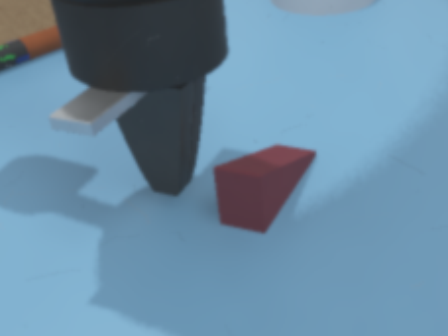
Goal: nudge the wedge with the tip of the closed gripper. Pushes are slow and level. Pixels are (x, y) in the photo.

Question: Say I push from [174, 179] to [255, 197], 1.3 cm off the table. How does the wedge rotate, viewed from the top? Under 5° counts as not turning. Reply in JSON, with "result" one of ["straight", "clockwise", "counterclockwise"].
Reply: {"result": "counterclockwise"}
